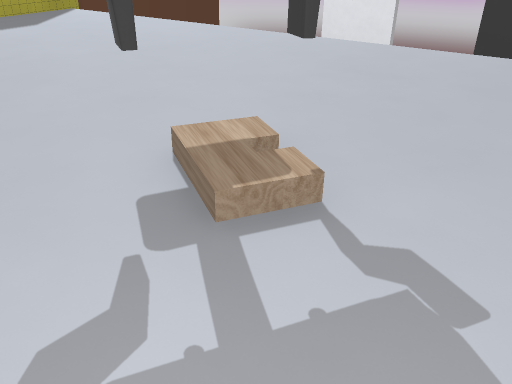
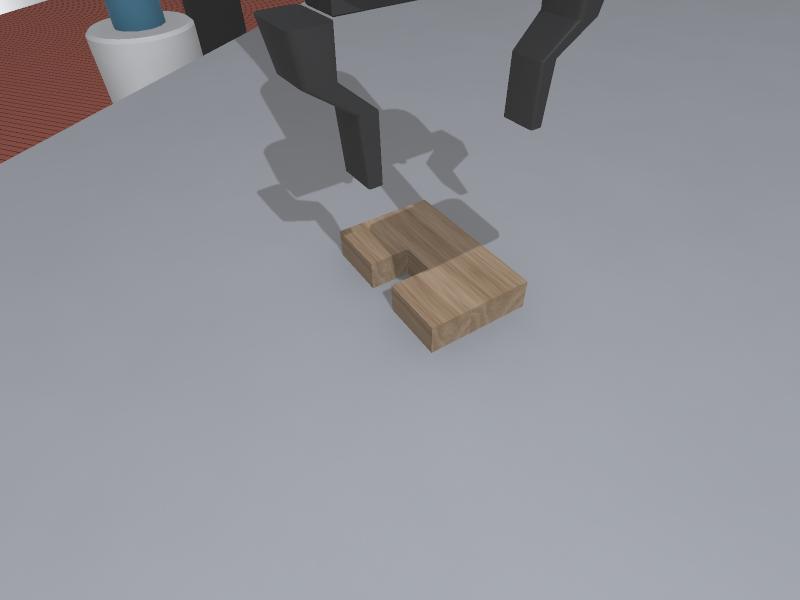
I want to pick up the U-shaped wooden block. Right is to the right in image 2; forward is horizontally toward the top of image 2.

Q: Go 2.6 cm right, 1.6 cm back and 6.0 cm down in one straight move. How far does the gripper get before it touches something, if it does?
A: About 5.2 cm
